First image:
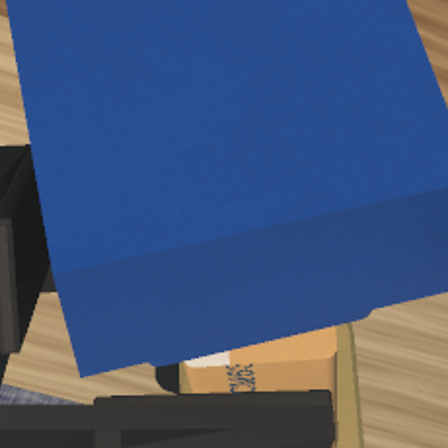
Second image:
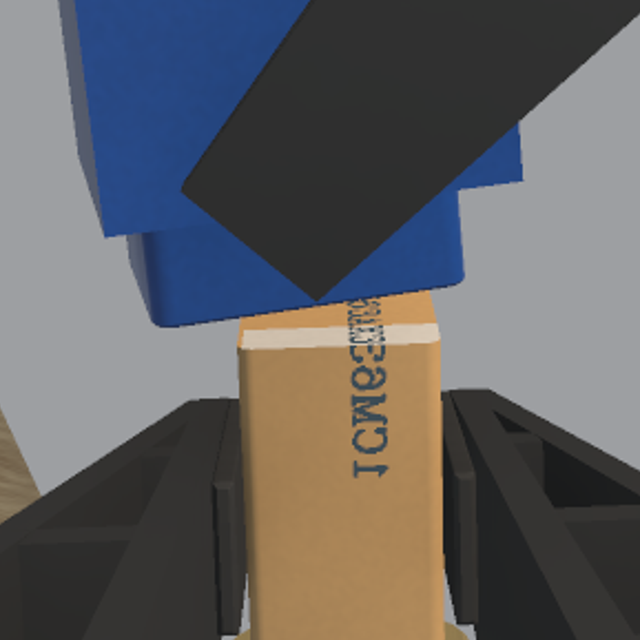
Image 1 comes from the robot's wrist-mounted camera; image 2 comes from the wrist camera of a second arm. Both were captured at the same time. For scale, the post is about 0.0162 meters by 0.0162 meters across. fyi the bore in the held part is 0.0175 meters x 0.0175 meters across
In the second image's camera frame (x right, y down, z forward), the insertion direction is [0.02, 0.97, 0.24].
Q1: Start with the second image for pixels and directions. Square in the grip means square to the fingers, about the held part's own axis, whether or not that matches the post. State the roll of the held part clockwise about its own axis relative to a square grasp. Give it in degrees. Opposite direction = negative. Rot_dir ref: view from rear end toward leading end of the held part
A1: -11
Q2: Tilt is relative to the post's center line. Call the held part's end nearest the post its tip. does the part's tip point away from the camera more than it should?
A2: no
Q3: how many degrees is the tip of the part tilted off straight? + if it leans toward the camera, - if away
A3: +2°
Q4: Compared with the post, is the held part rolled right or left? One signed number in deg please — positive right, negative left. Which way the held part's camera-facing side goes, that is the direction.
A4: 11
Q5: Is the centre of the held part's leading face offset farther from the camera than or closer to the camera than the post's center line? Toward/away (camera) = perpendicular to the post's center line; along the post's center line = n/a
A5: closer
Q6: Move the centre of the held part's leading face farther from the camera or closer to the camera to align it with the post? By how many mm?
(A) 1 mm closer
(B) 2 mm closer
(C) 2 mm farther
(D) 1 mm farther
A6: C
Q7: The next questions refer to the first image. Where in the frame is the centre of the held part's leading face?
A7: (235, 239)
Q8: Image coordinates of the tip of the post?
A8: (256, 289)
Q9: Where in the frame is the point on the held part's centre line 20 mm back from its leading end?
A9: (230, 140)
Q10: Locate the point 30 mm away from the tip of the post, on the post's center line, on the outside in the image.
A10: (240, 162)
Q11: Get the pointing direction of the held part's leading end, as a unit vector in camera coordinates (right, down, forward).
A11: [0.01, 0.61, 0.79]
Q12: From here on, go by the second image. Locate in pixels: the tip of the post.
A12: (337, 314)
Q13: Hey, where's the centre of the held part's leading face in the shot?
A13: (288, 272)
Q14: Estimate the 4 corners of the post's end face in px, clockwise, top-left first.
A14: (244, 289), (427, 283), (441, 342), (236, 349)
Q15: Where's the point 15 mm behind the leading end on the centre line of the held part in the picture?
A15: (269, 91)
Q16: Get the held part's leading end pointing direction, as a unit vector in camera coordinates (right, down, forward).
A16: [0.09, 0.98, 0.20]
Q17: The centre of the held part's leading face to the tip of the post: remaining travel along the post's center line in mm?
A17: 4 mm
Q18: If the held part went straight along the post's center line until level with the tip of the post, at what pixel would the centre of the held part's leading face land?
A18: (290, 323)
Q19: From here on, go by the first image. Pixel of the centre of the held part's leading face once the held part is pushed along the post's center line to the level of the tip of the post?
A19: (237, 256)
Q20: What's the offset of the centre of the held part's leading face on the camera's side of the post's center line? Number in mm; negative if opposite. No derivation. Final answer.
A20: -4
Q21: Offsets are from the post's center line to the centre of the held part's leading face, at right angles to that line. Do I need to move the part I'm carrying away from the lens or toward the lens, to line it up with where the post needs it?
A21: I need to move it toward the lens.
